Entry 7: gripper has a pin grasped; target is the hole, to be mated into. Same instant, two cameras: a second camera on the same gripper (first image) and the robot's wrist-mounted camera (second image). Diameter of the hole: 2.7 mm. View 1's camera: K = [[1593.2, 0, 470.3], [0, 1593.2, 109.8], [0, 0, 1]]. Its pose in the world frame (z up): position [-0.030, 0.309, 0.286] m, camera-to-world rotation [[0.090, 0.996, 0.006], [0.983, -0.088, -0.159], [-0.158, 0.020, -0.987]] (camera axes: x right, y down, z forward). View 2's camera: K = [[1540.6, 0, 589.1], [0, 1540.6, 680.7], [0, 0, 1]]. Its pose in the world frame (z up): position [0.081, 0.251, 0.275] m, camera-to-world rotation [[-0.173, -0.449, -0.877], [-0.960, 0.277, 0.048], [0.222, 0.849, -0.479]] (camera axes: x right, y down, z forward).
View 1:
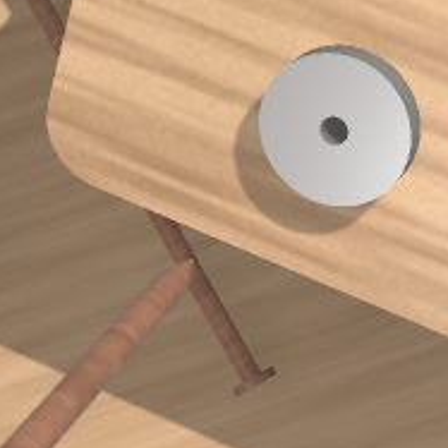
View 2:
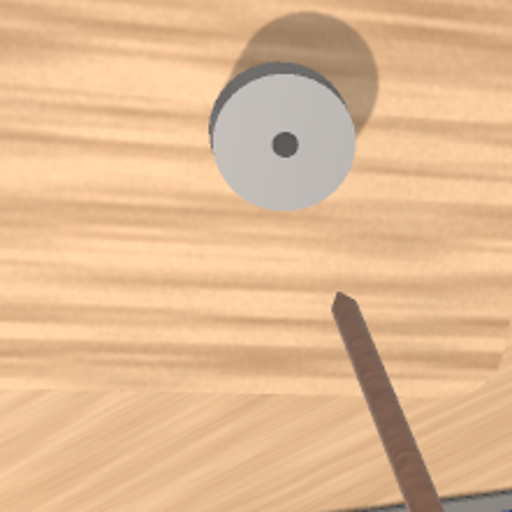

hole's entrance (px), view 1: (334, 130)
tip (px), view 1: (191, 261)
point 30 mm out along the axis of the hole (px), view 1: (198, 248)
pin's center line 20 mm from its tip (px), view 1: (57, 412)
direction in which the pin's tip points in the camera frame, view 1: [0.26, -0.38, 0.89]
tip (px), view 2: (338, 293)
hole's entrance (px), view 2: (285, 144)
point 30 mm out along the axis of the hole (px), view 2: (337, 289)
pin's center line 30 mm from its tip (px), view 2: (403, 453)
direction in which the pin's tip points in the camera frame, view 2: [-0.28, -0.59, 0.76]
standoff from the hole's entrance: 31 mm
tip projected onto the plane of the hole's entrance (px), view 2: (284, 140)
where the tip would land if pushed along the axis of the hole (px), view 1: (334, 135)
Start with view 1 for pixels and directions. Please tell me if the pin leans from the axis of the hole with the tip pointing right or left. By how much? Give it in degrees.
right, 0.4°
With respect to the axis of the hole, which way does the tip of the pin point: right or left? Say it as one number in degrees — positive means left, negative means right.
-0.4
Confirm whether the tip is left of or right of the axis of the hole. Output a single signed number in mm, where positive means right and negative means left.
0
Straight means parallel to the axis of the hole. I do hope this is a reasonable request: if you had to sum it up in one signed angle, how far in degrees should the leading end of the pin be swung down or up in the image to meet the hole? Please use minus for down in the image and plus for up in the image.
-6.5°
